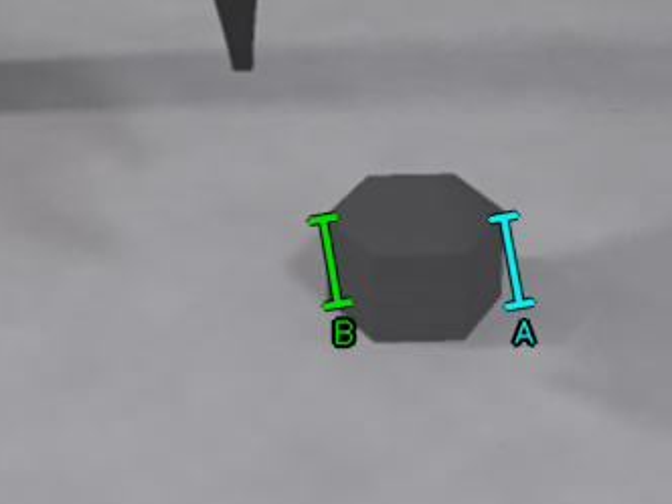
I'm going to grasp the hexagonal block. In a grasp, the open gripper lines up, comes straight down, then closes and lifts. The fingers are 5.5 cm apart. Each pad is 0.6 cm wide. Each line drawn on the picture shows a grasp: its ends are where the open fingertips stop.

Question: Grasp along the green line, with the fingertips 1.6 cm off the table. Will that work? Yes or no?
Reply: No
